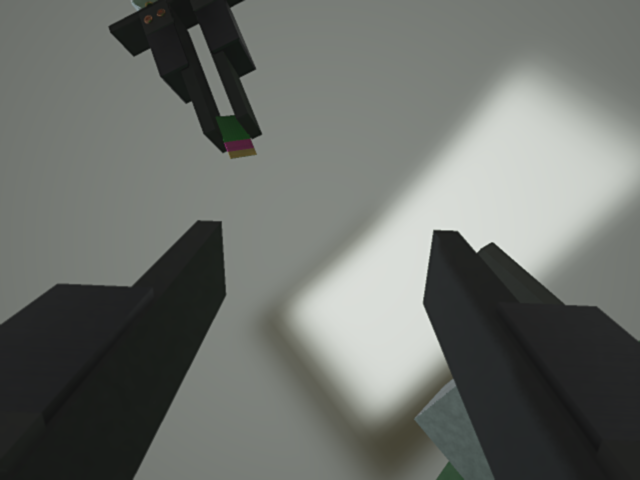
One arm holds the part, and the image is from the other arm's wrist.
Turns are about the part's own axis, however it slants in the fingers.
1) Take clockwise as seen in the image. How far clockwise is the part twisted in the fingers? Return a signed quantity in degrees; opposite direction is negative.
31
